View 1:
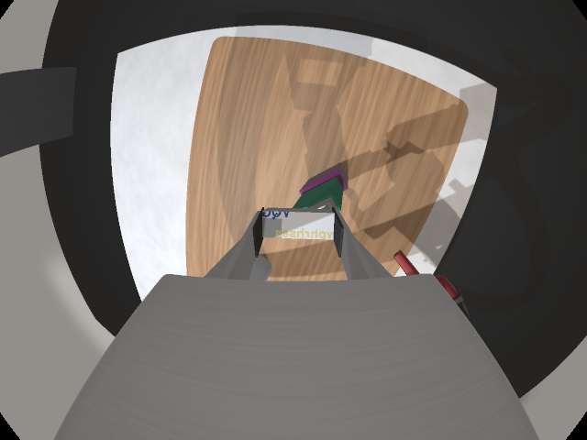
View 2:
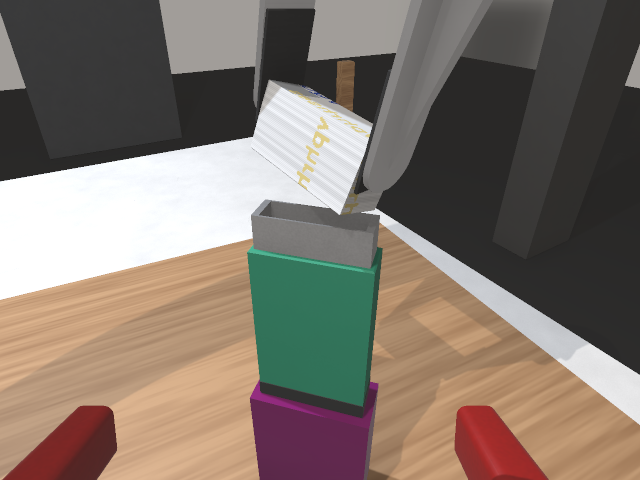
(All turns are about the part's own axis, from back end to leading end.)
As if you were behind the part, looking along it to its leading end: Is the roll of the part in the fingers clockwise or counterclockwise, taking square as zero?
clockwise
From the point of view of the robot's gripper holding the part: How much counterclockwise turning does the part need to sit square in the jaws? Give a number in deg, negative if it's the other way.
2
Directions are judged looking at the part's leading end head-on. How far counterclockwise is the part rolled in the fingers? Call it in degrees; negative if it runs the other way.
2
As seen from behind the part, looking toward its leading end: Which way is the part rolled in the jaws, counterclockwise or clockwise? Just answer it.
clockwise
